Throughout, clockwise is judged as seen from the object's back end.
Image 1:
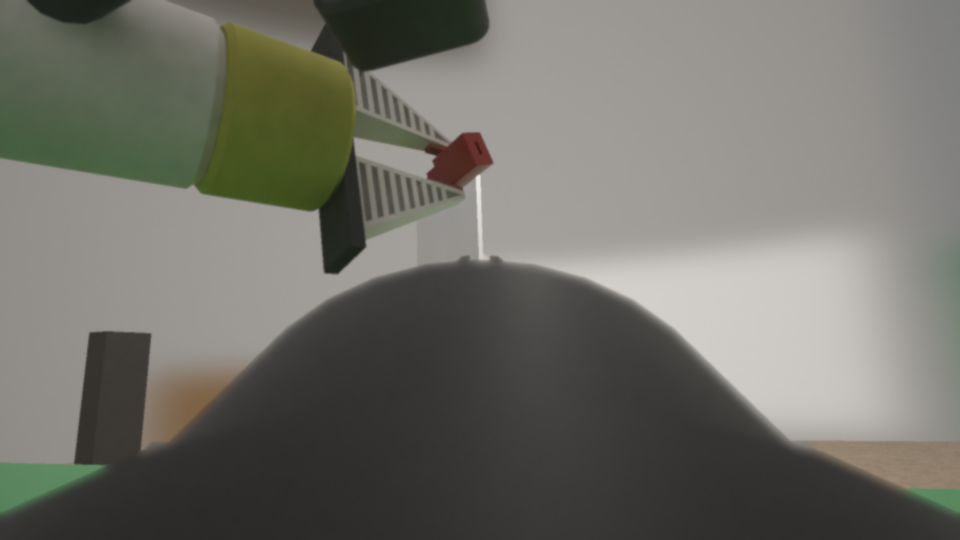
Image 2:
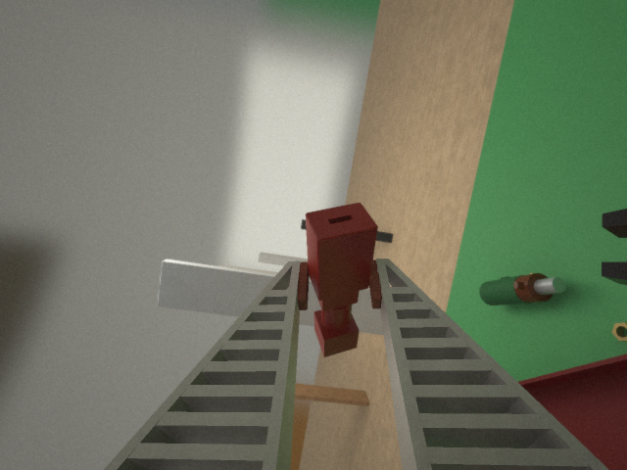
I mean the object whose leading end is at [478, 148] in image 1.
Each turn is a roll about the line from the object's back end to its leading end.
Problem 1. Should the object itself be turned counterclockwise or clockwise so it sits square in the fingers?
counterclockwise
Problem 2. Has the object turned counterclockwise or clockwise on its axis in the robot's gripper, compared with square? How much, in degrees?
19° clockwise
